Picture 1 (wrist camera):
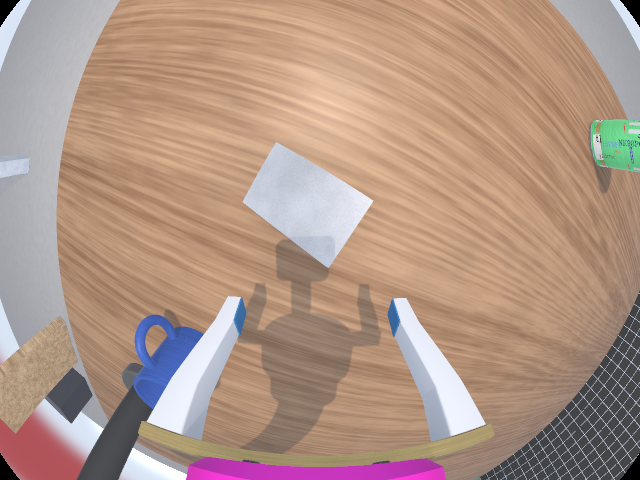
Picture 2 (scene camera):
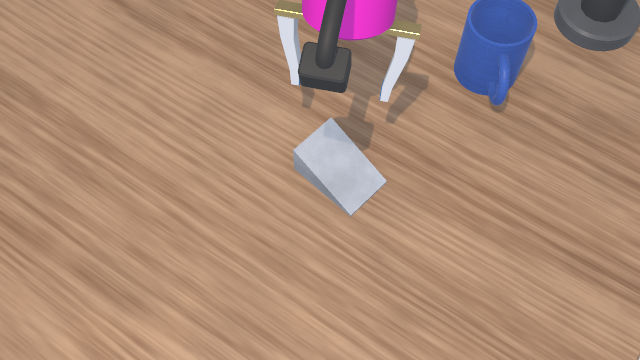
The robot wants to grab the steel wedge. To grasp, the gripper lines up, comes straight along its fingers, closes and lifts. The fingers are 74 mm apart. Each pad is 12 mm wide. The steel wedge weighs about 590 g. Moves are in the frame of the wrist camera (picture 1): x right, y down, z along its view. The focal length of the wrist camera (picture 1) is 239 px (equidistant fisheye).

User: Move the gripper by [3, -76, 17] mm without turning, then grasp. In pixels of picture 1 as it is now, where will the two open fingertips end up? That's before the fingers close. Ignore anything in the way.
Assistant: [259, 167] and [385, 169]

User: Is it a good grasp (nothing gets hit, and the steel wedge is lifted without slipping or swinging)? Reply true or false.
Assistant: false

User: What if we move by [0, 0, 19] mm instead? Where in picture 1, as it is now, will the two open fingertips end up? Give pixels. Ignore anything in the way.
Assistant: [254, 296] and [380, 297]

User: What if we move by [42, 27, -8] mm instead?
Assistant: [327, 363] and [458, 350]
